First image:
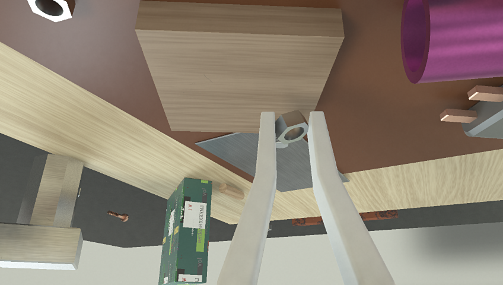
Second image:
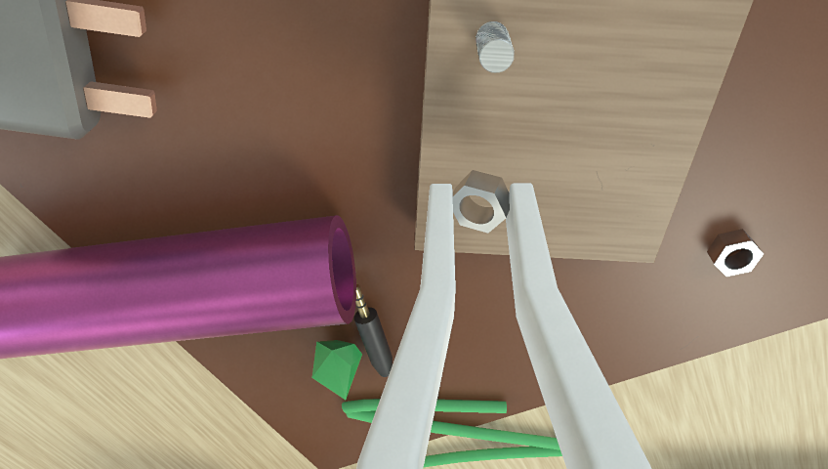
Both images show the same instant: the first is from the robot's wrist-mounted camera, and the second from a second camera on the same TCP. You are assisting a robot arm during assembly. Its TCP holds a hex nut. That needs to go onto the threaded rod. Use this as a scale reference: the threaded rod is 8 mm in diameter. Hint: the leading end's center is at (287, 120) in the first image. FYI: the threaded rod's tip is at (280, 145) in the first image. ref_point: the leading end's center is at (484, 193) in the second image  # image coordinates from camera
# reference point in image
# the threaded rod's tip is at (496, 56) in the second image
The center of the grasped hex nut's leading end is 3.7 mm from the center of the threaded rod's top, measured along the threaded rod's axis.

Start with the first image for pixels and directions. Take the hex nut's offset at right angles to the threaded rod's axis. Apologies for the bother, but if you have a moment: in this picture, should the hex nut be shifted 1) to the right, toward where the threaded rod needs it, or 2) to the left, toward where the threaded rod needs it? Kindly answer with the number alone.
2

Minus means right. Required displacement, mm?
3.5 mm

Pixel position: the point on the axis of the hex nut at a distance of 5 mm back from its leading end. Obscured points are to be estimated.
(292, 130)

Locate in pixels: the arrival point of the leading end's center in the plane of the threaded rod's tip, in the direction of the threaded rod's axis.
(287, 113)

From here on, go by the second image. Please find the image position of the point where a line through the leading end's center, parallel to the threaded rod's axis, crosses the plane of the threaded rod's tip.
(483, 185)

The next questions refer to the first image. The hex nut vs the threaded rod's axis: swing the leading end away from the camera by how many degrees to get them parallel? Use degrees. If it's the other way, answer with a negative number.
-5

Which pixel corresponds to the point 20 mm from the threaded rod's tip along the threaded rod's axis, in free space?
(281, 183)

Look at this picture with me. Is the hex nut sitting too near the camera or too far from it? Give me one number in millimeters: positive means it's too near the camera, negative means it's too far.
+33.2 mm

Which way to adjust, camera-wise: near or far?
Far.

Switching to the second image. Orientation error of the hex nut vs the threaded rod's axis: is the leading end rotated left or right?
right

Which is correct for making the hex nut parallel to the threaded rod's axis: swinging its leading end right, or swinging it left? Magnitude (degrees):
21° left
